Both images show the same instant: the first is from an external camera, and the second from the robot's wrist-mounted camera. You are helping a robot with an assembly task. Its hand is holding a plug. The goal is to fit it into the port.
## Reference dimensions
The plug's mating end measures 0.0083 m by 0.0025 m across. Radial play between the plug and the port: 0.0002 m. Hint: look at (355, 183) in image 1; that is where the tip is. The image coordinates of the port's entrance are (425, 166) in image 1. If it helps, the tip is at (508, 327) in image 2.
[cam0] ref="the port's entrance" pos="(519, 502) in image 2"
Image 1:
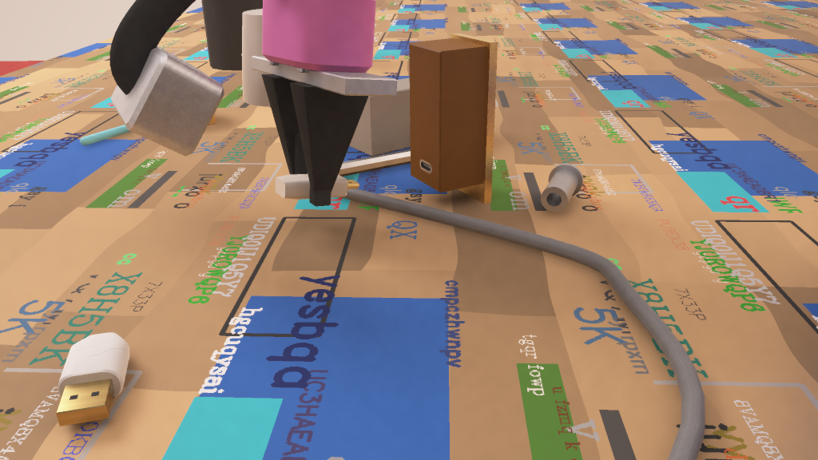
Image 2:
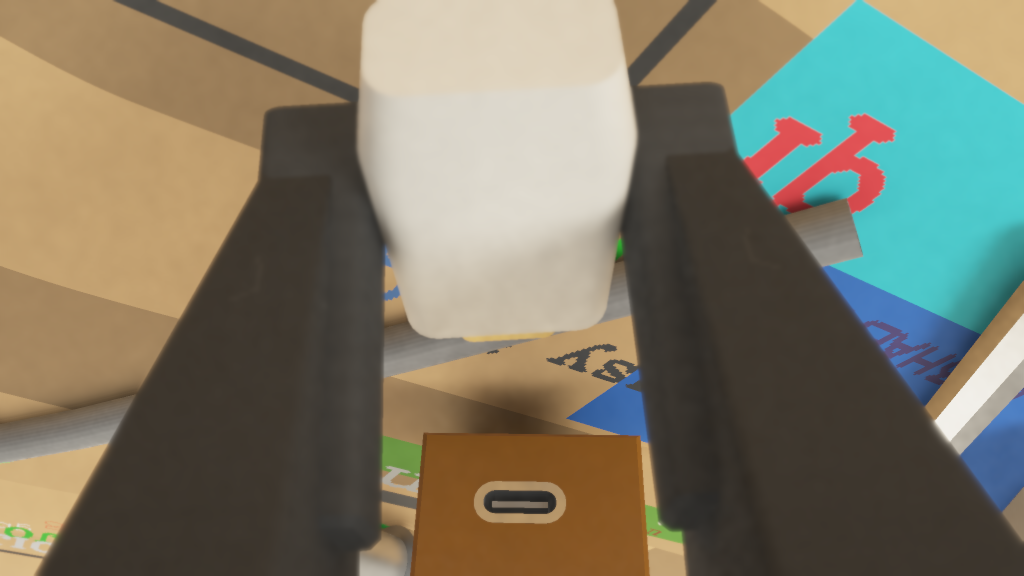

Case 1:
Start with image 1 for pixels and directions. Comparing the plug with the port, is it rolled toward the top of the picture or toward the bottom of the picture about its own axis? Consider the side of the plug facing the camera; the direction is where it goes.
up

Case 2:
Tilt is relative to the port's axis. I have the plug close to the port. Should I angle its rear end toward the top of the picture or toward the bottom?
Bottom

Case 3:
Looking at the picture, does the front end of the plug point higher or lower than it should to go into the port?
lower

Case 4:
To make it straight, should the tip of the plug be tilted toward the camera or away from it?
The tip should be tilted 3° toward the camera.

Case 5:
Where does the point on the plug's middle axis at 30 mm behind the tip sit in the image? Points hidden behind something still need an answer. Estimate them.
(289, 187)

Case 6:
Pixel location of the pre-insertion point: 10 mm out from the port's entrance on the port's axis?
(406, 170)

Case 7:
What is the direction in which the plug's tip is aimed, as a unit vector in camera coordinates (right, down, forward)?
[0.87, -0.08, 0.49]

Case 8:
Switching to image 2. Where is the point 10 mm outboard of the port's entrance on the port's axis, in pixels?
(518, 467)

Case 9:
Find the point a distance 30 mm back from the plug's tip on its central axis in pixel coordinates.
(494, 94)

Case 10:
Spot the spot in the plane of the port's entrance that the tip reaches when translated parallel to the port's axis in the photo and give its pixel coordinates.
(516, 490)

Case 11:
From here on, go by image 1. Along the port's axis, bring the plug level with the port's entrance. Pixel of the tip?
(426, 169)

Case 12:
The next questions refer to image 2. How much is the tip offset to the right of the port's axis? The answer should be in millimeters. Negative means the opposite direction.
-0.3
